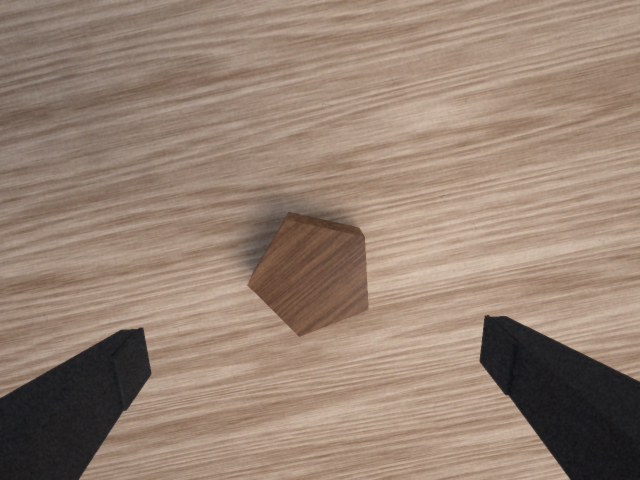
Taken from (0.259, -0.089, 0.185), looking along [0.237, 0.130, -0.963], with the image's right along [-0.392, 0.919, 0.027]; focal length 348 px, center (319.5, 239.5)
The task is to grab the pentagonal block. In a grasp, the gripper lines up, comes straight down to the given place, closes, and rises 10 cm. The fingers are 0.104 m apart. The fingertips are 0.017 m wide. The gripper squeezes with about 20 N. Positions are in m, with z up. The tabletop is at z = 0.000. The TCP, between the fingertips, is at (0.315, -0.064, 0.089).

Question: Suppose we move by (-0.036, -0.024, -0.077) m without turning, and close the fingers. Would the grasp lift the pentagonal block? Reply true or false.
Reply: false

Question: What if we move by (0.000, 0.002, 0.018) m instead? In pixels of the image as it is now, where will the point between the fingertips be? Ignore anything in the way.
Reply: (326, 386)

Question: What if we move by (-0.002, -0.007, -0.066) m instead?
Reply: (301, 261)

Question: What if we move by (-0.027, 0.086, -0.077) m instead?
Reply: (480, 276)

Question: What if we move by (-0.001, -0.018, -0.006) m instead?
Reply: (265, 312)
